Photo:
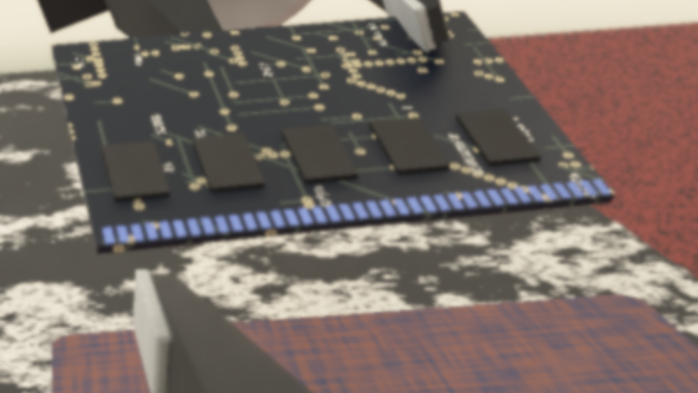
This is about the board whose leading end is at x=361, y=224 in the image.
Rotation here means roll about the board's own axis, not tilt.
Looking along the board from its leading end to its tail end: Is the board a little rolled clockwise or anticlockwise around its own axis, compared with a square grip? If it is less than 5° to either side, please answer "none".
clockwise

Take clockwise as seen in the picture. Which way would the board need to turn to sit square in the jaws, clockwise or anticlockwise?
anticlockwise
